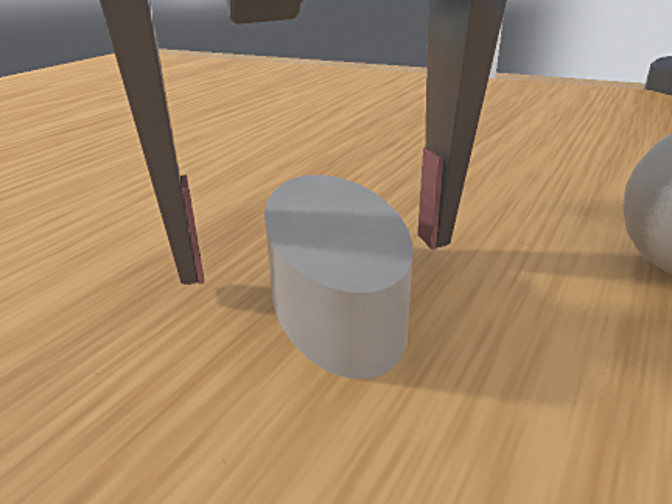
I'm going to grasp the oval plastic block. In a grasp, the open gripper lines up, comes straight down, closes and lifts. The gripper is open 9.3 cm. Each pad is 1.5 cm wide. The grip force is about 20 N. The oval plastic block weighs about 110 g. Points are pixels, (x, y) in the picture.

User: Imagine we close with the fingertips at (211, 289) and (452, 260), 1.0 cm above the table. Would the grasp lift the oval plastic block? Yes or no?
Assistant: Yes
